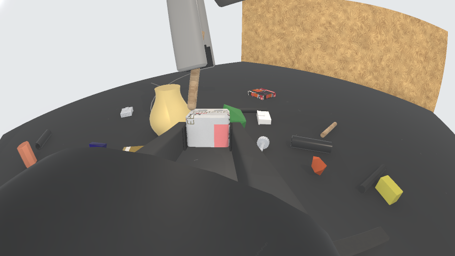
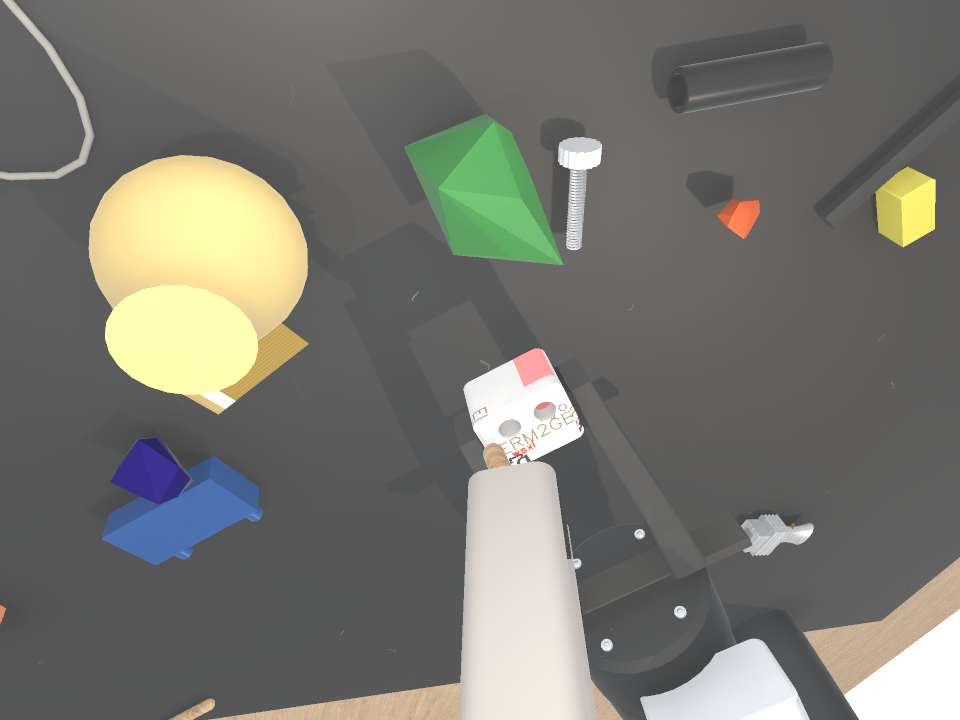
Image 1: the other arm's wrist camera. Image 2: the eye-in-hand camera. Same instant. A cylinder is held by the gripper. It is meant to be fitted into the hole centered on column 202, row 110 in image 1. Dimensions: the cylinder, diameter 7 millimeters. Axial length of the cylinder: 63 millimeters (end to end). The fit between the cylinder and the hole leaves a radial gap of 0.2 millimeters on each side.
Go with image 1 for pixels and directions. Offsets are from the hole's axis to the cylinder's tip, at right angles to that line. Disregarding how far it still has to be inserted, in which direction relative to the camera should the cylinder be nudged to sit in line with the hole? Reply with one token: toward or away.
away

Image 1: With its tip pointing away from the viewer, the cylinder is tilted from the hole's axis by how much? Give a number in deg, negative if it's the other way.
-7

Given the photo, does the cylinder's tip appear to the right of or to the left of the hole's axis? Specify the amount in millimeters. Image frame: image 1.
9 mm left

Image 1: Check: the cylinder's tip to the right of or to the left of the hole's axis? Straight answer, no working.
left

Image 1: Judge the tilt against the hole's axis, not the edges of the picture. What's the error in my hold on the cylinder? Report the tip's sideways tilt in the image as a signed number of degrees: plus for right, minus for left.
-7°

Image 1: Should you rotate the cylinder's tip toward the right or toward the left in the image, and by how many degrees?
Toward the right, 7°

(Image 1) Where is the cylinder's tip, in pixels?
(191, 110)

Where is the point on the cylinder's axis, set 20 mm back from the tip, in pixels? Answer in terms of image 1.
(193, 84)

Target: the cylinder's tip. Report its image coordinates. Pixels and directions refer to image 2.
(491, 448)

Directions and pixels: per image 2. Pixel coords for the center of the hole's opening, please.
(510, 429)

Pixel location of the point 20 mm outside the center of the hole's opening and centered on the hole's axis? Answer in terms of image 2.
(524, 470)

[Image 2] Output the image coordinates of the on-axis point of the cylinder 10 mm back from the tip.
(498, 464)

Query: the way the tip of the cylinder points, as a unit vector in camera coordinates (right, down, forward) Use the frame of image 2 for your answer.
[-0.20, -0.36, 0.91]

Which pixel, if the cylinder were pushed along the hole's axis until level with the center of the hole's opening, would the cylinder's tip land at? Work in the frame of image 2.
(491, 447)

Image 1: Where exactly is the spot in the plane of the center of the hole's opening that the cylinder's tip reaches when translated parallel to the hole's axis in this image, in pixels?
(191, 111)
